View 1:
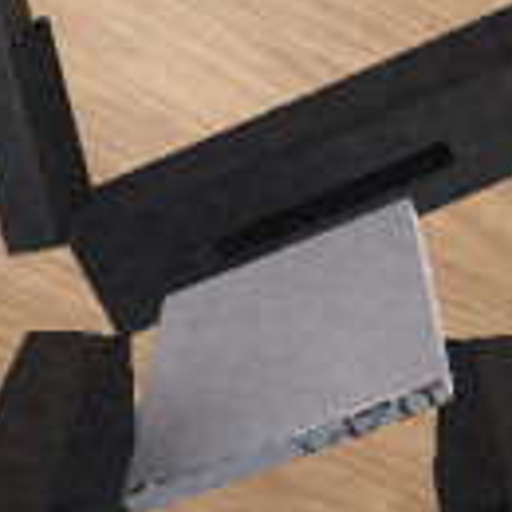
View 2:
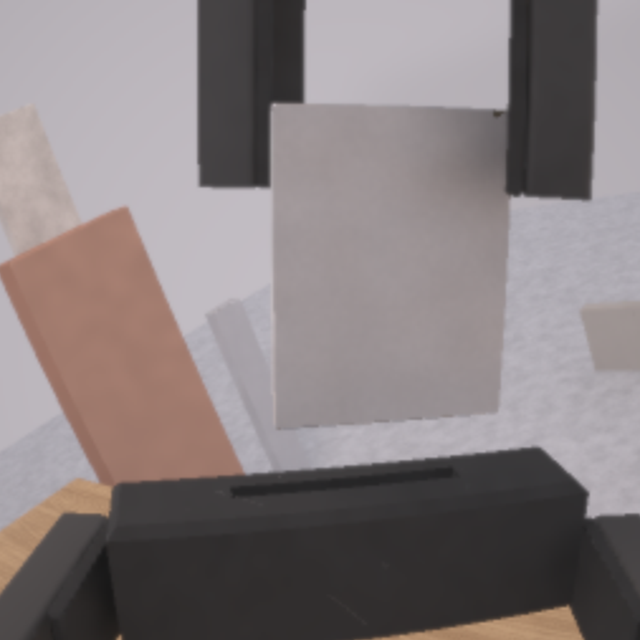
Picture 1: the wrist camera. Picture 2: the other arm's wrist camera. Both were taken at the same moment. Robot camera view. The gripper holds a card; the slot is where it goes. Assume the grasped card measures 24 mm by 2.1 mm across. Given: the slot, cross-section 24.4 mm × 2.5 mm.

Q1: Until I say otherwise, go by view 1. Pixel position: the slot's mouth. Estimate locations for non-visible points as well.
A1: (331, 203)

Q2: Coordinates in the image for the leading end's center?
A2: (289, 257)

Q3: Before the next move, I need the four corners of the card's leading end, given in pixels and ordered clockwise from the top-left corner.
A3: (165, 296), (408, 196), (417, 216), (175, 314)

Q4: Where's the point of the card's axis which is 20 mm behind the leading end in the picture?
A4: (286, 365)

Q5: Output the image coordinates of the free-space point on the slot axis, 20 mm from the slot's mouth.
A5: (335, 291)

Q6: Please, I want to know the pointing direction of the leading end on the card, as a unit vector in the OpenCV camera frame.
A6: [-0.01, -0.24, 0.97]

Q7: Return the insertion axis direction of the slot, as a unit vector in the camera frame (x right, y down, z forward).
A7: [0.00, -0.23, 0.97]

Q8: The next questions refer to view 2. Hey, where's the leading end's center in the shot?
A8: (388, 418)

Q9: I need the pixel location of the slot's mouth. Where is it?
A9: (346, 482)

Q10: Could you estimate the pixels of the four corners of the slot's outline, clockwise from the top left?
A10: (229, 487), (452, 466), (460, 476), (231, 497)

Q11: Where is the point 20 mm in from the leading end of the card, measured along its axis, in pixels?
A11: (393, 227)

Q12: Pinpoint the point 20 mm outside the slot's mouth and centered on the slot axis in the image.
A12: (348, 296)

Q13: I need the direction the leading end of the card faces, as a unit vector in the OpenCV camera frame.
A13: [-0.01, 0.97, 0.25]

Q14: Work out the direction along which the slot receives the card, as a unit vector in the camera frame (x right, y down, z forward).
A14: [-0.01, 0.96, 0.27]

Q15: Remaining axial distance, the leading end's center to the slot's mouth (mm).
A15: 6 mm

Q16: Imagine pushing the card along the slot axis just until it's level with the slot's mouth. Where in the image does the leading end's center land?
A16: (387, 474)

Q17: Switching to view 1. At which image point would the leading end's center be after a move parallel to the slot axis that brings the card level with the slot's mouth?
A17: (290, 230)

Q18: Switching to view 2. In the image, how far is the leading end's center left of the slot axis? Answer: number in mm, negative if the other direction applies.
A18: -4

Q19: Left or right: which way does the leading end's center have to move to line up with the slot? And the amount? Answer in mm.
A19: 4 mm left

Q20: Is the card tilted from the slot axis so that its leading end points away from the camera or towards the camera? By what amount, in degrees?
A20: 1° towards

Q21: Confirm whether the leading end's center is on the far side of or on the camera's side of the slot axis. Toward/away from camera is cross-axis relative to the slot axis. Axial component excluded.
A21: far side

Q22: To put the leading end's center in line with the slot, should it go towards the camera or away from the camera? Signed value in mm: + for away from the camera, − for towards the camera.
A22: -2

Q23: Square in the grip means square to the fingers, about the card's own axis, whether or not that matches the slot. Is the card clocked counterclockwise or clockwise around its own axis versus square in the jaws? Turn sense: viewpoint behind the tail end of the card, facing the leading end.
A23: counterclockwise

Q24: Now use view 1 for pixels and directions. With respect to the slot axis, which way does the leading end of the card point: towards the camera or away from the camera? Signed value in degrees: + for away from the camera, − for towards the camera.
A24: -1
